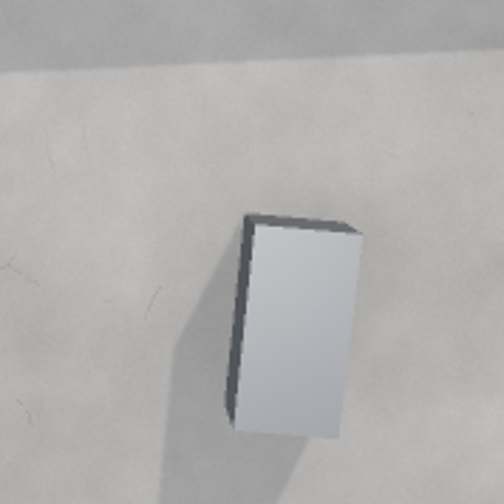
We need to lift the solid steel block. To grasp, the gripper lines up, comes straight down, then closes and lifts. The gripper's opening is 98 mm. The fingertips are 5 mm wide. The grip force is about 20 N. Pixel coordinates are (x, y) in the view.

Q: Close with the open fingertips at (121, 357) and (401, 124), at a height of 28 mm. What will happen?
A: The fingers miss it, and close on air.
